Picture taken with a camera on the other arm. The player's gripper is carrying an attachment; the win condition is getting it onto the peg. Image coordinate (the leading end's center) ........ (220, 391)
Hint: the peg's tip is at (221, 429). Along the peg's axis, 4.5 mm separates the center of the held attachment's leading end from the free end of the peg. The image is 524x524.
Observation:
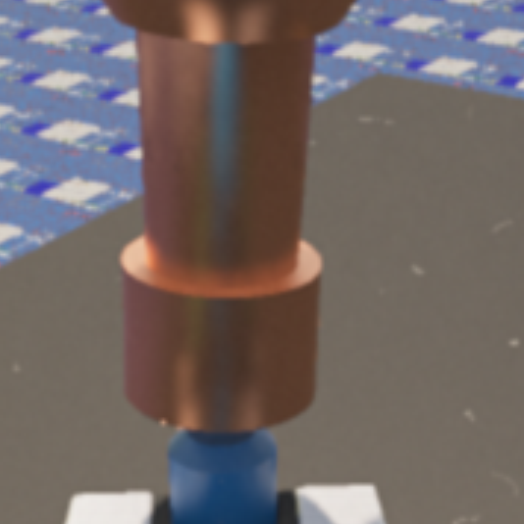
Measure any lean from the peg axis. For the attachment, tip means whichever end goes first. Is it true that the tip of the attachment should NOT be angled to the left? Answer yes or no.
yes

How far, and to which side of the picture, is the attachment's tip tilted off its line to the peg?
3° to the left

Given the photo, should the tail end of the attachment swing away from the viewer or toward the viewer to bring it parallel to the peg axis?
toward

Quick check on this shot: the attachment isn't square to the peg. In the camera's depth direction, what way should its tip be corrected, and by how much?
Away from the camera, 3°
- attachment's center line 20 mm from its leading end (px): (223, 202)
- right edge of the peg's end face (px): (256, 427)
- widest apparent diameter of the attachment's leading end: 191 px
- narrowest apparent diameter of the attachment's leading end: 82 px
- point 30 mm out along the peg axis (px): (210, 151)
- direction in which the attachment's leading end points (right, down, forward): [-0.05, 0.88, 0.47]
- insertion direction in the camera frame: [0.00, 0.86, 0.51]
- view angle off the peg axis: 60 deg
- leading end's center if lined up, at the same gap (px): (219, 390)
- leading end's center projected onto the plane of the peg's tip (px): (221, 430)
